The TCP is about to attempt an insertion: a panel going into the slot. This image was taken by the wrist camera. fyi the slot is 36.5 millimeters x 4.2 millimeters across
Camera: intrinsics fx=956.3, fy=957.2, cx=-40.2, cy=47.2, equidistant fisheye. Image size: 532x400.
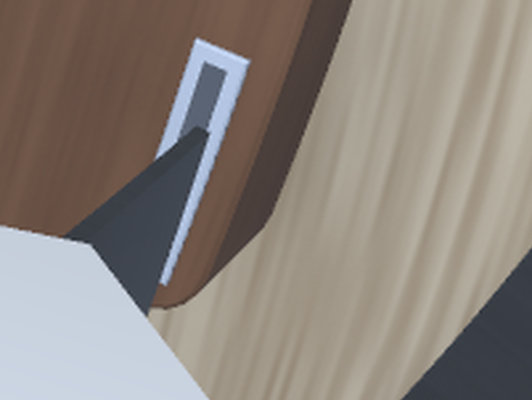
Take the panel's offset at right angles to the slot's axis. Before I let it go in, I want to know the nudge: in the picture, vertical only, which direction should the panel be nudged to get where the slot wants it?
Up

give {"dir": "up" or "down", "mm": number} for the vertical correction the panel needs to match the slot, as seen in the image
{"dir": "up", "mm": 6.0}

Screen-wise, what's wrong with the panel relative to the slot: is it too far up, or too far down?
It's too far down on the screen.

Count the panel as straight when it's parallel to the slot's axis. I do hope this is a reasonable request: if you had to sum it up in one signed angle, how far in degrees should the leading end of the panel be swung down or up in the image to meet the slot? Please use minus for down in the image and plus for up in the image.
-5.5°

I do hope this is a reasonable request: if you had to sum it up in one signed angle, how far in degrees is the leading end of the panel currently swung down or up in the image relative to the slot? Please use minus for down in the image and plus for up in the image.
+5.5°

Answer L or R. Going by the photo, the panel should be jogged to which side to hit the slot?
L
